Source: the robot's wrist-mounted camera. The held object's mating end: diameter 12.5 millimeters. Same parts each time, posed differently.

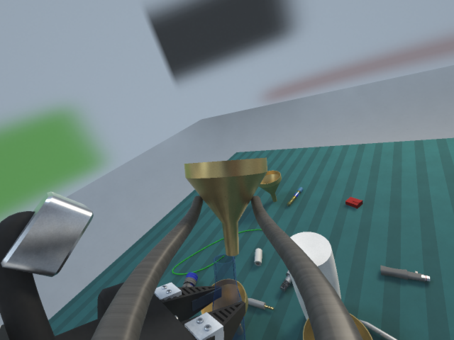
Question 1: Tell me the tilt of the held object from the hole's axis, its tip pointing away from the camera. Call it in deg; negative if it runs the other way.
0
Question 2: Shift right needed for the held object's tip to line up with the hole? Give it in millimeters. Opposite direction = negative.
-6.8
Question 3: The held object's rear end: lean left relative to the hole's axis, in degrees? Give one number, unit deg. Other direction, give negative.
0
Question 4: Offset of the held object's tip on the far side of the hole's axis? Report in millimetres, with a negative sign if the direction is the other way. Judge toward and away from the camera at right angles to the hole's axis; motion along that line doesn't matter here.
-5.5

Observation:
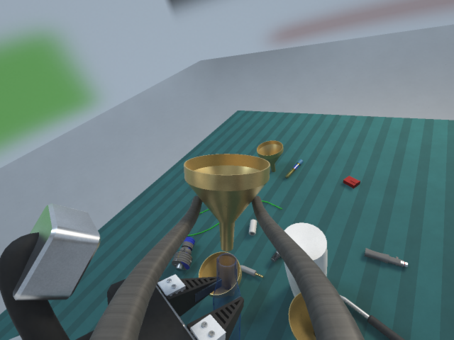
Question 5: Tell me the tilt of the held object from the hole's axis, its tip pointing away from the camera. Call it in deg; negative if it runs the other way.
0
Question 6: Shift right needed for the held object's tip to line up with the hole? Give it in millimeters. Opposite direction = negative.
0.0
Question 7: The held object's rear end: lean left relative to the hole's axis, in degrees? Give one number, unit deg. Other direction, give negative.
0
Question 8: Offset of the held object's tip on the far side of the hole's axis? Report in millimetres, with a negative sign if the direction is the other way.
0.0
